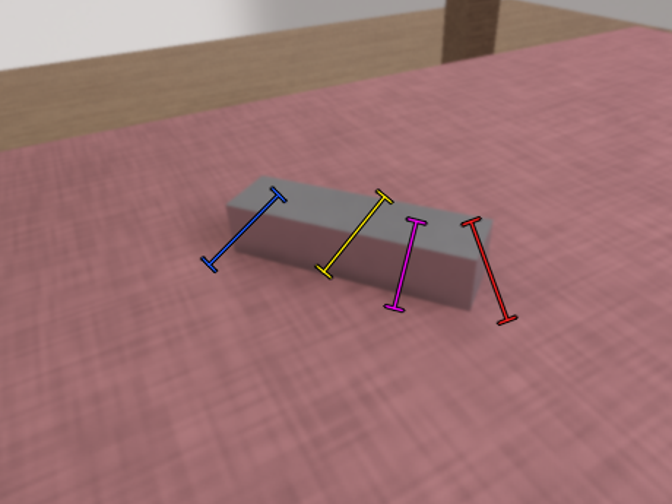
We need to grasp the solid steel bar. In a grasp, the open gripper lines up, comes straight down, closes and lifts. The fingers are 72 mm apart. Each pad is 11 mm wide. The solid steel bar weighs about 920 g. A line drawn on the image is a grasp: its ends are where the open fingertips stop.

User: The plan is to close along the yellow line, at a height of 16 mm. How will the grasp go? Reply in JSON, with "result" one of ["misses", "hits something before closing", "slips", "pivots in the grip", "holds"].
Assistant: {"result": "holds"}
